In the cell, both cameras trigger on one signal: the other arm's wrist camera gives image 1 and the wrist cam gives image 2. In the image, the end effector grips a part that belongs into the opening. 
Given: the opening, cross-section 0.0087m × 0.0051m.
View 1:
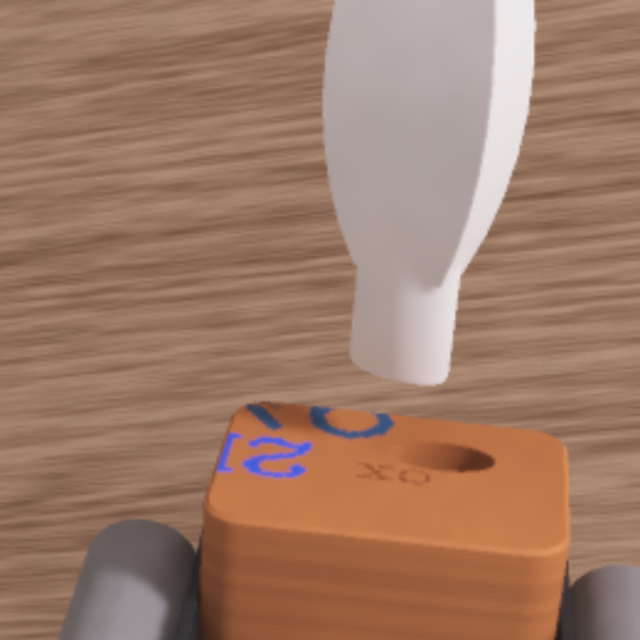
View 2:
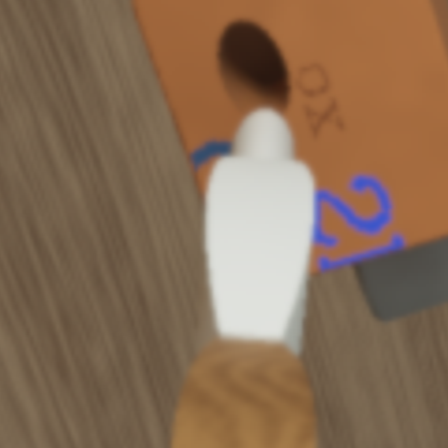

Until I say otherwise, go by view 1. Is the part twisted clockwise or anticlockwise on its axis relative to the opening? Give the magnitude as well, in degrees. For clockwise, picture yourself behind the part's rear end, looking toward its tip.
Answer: 23.1 deg clockwise
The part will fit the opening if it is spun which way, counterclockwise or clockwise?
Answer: counterclockwise
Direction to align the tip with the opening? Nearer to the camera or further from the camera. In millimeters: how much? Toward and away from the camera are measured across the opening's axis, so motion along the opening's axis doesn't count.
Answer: 0.6 mm nearer
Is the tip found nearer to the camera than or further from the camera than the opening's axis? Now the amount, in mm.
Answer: 0.6 mm further
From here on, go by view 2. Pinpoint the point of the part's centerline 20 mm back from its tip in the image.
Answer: [253, 274]
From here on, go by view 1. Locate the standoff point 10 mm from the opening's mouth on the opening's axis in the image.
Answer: [455, 341]
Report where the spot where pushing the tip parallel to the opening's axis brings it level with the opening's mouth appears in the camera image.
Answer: [390, 448]
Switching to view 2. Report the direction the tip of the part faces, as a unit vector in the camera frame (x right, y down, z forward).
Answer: [0.06, -0.54, 0.84]
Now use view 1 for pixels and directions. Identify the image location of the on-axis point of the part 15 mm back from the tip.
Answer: [417, 184]
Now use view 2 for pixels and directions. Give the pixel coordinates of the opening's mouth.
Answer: [253, 72]
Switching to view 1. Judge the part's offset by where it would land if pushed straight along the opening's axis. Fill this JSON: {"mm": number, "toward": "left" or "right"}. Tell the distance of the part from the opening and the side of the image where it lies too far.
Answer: {"mm": 4.3, "toward": "left"}
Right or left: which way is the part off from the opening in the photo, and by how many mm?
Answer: Left, 4.3 mm
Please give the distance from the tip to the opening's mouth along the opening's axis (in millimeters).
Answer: 7.0
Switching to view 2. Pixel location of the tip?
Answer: [261, 160]
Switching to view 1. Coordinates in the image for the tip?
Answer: [398, 368]
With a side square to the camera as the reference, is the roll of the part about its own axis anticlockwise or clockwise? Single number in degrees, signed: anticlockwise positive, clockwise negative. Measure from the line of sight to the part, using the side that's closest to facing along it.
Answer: -24.4
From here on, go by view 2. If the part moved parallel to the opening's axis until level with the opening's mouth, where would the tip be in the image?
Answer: [264, 124]
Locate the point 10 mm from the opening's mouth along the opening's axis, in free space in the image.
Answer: [249, 123]
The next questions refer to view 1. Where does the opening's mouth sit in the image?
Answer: [442, 456]
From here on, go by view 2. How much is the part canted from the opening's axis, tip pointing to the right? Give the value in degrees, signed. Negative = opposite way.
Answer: -0.3
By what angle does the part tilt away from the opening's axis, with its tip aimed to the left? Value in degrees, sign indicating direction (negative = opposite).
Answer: 0.3
